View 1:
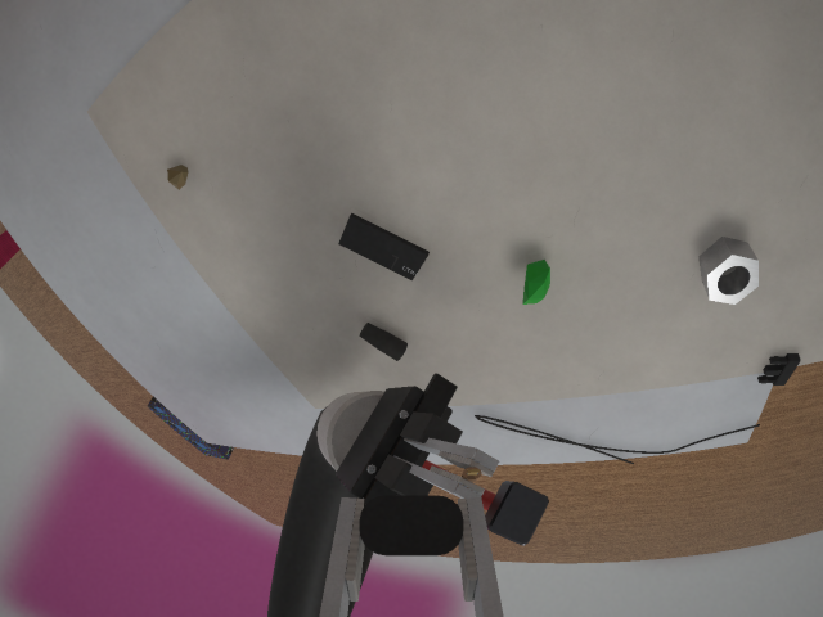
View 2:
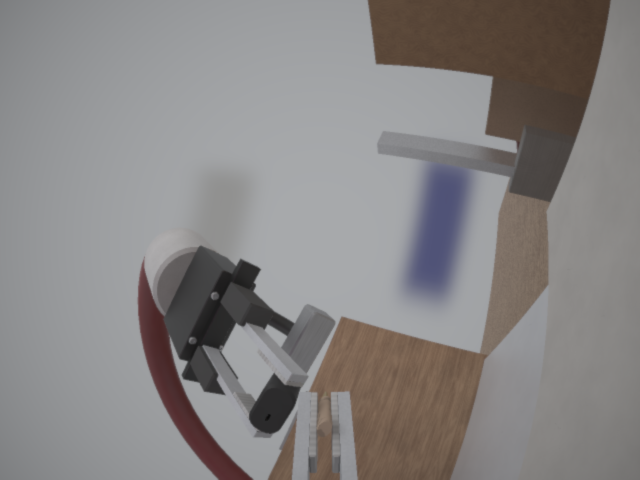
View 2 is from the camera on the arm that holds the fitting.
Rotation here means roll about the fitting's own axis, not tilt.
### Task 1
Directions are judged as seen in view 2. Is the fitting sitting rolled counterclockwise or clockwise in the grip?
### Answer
clockwise
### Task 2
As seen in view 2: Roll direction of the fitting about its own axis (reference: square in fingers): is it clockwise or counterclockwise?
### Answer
clockwise
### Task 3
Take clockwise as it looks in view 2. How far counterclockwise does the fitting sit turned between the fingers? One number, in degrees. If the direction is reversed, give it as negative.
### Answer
-29
